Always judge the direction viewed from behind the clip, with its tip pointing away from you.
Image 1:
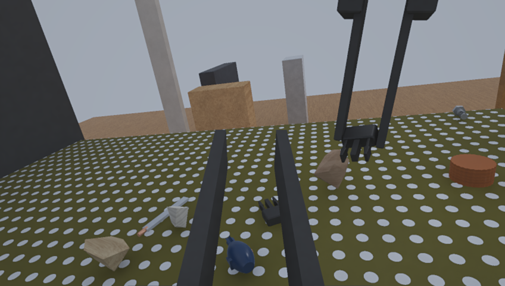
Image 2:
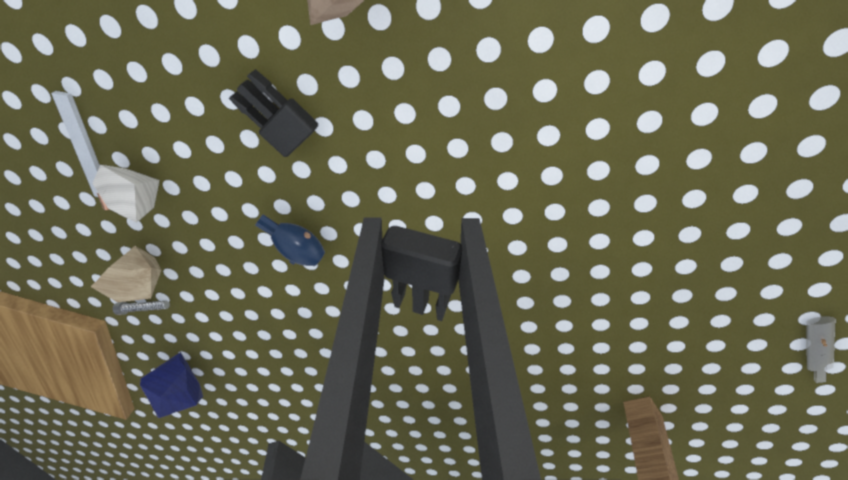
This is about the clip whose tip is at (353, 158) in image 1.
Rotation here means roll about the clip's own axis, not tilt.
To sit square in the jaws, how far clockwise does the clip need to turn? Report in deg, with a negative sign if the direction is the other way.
-19
